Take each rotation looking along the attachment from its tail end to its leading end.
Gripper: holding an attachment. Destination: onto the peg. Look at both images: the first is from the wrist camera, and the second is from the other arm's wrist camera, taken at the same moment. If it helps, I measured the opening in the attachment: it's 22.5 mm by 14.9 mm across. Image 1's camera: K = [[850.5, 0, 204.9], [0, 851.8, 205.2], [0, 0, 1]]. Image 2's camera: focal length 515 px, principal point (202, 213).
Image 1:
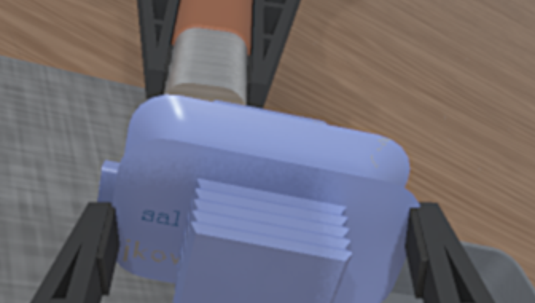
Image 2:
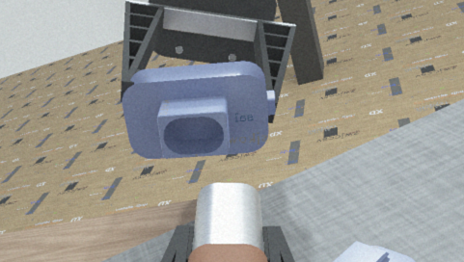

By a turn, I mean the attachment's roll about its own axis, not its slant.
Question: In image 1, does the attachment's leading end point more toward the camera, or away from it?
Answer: Away

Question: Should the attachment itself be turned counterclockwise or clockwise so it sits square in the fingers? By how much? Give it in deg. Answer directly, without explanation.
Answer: 13.1° counterclockwise

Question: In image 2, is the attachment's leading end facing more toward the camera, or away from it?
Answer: Toward

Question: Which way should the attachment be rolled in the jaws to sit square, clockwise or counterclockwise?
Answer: Counterclockwise
